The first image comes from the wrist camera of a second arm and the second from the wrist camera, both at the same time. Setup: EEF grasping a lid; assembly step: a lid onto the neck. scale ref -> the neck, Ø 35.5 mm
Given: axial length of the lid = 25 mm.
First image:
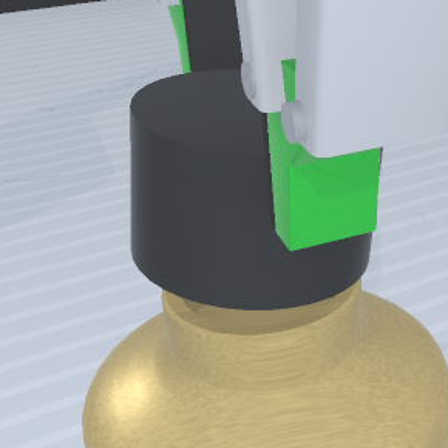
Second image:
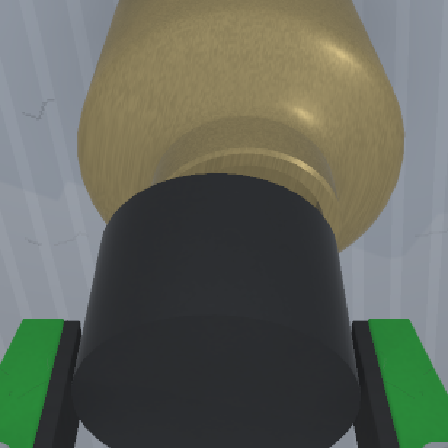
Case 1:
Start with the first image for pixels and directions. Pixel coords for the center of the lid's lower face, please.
(253, 247)
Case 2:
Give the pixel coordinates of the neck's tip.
(262, 278)
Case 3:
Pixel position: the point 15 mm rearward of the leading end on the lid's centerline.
(258, 166)
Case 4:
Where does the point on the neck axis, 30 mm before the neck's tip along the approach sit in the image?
(249, 124)
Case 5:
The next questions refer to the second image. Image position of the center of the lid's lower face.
(218, 258)
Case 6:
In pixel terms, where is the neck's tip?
(244, 231)
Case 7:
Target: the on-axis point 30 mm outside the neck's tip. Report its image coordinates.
(252, 373)
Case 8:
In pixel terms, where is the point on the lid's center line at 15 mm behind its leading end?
(216, 339)
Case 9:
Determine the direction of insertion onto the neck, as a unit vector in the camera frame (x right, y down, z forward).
[0.00, -0.45, 0.89]
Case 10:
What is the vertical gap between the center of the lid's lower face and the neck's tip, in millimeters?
9.6
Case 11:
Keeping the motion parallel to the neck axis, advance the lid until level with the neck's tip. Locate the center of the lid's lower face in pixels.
(218, 220)
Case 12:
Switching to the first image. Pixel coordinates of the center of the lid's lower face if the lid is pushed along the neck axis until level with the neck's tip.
(257, 295)
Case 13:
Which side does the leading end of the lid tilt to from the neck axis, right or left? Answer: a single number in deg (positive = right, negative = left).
-7
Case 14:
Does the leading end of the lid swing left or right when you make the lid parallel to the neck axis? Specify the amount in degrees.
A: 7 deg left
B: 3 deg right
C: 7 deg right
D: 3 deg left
C
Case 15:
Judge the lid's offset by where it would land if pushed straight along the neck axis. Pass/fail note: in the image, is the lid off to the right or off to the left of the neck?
Off to the left
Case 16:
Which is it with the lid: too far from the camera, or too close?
Too close to the camera, 5.2 mm.
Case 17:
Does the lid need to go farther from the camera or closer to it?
Farther from the camera, by 5.2 mm.
